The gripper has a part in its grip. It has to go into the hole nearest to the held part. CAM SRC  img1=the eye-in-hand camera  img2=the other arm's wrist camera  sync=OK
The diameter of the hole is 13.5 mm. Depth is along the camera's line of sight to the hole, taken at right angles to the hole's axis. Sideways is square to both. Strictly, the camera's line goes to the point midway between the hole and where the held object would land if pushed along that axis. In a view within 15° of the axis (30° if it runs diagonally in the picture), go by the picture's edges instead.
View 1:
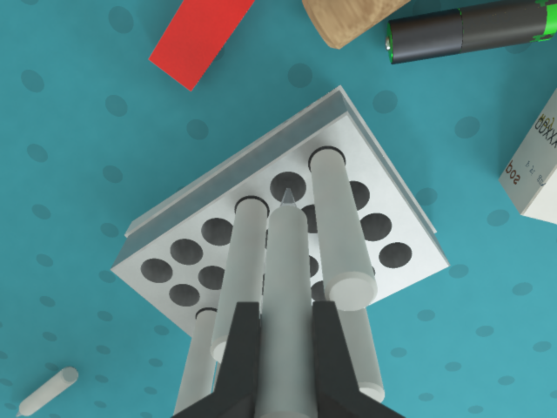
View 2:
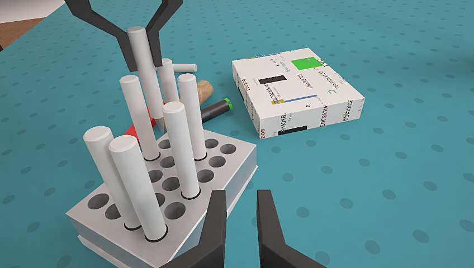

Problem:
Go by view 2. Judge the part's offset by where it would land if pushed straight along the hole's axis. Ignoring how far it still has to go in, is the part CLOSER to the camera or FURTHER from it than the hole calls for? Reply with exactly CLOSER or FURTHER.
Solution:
FURTHER
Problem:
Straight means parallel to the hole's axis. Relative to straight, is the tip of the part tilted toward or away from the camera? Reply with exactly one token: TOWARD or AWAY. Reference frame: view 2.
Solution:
AWAY
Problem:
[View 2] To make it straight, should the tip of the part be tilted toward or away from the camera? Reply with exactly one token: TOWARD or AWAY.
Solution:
TOWARD
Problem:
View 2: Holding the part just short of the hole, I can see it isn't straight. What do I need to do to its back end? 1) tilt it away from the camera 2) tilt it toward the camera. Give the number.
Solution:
1
